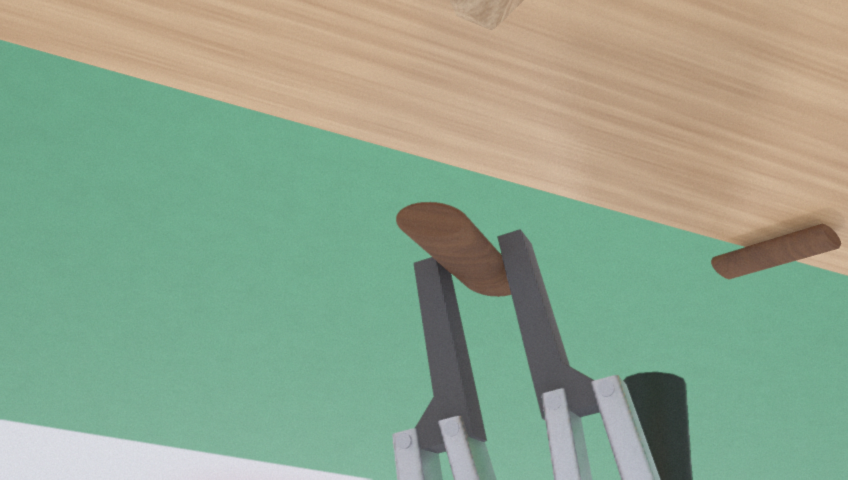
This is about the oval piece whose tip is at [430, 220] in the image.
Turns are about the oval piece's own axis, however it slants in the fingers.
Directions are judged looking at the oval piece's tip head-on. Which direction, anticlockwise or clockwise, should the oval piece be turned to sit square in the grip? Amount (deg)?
anticlockwise, 26.3°

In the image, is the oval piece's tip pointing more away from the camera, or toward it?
toward

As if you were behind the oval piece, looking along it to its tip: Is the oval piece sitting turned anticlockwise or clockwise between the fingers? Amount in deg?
anticlockwise, 26.3°

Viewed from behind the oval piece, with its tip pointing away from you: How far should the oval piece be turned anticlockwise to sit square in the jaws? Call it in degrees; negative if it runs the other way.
-26.3

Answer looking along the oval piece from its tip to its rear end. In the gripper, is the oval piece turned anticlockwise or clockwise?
clockwise
